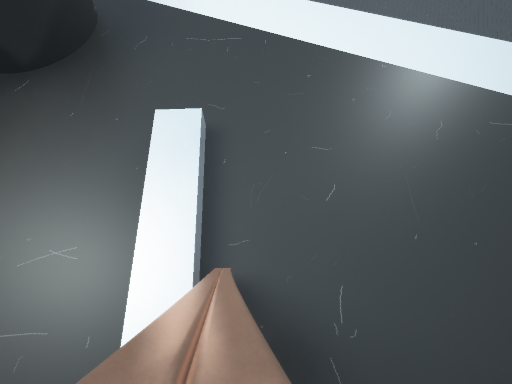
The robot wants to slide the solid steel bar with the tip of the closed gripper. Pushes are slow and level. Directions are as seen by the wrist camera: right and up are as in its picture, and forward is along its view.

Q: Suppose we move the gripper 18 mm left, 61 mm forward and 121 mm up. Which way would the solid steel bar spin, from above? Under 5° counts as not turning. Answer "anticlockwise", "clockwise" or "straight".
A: straight

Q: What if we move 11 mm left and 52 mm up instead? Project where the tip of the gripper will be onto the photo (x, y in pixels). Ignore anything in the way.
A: (201, 177)

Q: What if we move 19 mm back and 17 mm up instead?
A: (217, 250)

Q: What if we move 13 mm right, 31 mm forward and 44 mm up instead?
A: (249, 191)
